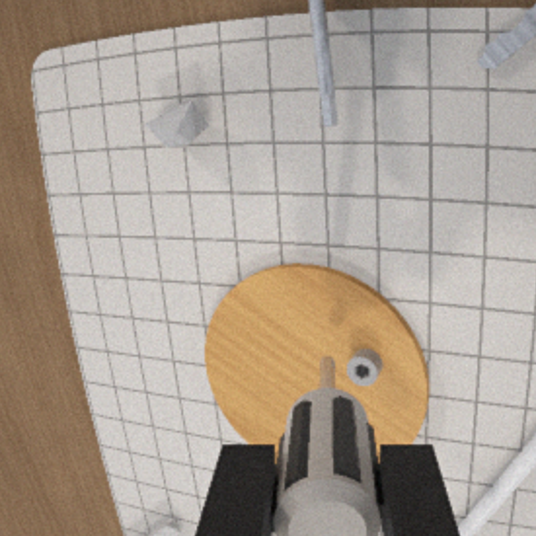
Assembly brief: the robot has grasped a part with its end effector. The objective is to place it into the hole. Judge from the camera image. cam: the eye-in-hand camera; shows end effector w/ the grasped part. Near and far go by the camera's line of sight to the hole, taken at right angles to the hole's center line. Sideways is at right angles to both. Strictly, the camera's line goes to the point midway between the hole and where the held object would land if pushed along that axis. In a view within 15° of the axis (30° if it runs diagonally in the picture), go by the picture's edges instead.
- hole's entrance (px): (361, 371)
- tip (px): (327, 361)
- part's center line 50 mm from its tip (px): (327, 428)
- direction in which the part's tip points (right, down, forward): [0.00, -0.34, 0.94]
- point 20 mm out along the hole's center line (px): (343, 399)
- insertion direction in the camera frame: [0.35, -0.43, 0.84]
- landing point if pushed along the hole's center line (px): (341, 343)
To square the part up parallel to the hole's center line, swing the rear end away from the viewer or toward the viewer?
away
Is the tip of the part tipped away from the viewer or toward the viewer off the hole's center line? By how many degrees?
away, 17°
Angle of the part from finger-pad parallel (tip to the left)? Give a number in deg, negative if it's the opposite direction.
0
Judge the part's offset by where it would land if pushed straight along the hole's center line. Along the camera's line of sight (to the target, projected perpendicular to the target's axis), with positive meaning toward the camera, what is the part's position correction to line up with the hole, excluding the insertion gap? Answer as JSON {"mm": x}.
{"mm": -4.4}
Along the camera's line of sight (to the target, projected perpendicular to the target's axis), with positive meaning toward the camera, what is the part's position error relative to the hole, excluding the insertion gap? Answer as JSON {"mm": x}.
{"mm": 4.4}
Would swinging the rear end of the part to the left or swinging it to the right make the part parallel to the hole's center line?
left
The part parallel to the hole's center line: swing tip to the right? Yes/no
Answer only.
yes
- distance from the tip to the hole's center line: 12.4 mm
